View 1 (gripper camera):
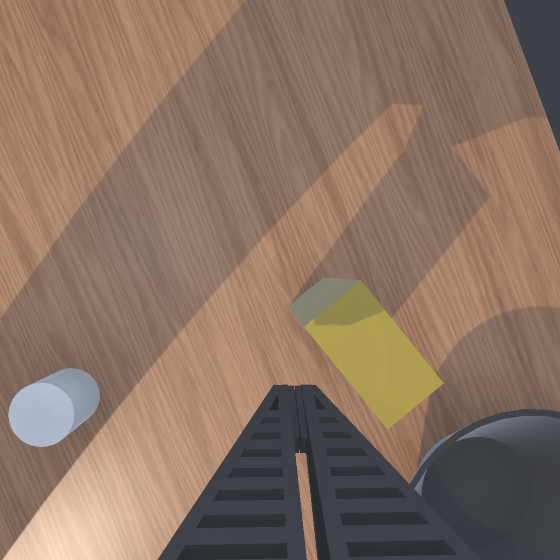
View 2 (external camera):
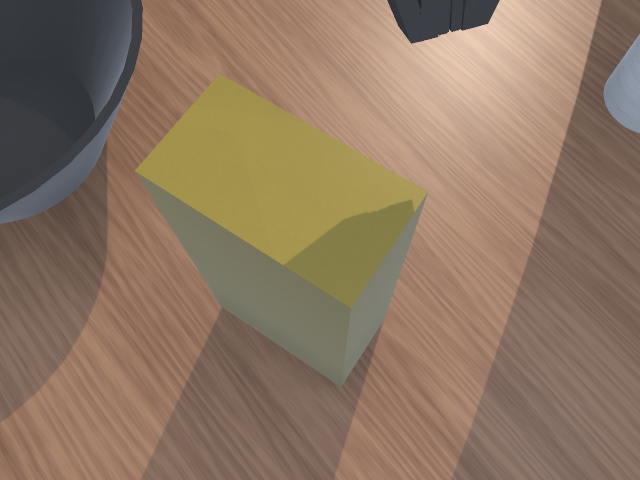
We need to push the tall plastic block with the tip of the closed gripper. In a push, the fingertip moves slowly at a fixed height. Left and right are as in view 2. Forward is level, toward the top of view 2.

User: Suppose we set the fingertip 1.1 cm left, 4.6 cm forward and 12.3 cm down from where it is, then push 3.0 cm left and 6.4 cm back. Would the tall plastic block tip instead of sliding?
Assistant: No.
